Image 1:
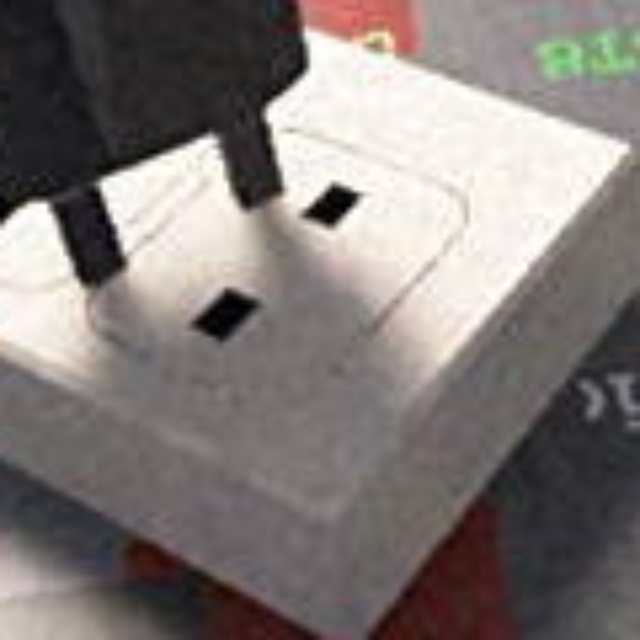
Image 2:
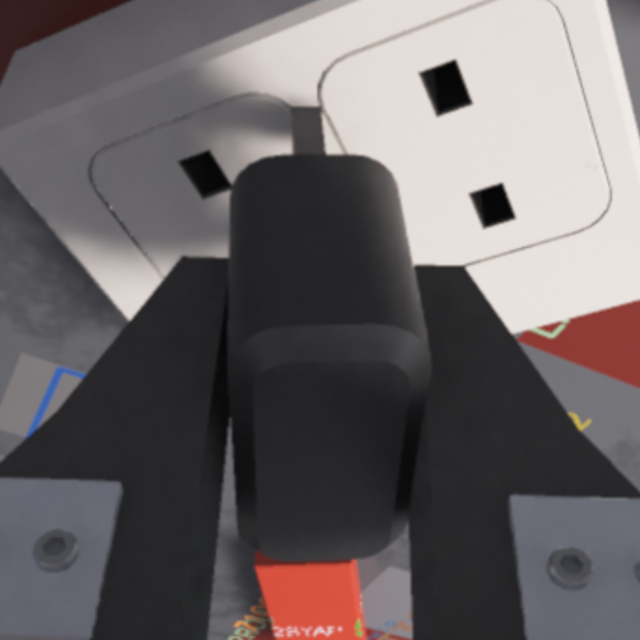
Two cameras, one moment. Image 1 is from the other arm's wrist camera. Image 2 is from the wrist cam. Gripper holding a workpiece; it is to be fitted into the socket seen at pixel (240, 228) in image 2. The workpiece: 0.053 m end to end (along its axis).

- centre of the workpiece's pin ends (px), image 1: (182, 234)
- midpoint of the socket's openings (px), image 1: (280, 258)
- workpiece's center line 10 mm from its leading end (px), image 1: (163, 173)
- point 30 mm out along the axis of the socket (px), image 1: (248, 66)
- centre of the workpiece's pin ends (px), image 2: (304, 189)
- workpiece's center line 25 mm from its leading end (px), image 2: (314, 302)
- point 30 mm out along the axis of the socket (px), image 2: (222, 372)
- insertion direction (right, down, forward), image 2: [0.03, -0.74, 0.67]
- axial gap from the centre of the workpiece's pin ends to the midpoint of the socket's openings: 0.8 mm
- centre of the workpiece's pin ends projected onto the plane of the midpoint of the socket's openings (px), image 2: (305, 185)
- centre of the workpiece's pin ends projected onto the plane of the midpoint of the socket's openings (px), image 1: (183, 239)
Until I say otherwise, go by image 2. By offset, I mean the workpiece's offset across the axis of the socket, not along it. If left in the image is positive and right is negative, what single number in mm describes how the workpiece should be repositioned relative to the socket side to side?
+9.2 mm
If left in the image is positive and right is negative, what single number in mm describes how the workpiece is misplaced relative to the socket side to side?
-9.2 mm
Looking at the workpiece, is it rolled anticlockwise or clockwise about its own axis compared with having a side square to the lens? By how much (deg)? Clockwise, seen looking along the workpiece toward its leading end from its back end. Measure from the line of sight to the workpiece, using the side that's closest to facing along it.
5° clockwise
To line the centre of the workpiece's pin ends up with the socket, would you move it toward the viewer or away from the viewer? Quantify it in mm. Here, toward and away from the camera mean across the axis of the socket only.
9.4 mm away
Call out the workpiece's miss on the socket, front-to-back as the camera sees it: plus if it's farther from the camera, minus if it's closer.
-9.4 mm
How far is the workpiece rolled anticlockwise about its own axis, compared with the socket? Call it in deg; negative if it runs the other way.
-25
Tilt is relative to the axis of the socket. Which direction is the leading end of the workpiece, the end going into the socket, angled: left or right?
left
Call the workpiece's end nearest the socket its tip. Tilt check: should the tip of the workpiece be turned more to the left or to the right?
right
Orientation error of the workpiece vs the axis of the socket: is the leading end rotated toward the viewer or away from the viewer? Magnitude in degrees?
3° away
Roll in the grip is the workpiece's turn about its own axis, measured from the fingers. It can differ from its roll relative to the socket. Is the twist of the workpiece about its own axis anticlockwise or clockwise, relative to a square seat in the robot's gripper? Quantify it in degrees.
0°
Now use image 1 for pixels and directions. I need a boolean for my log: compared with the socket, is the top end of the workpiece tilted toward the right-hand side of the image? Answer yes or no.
no
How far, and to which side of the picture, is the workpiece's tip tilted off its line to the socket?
4° to the right
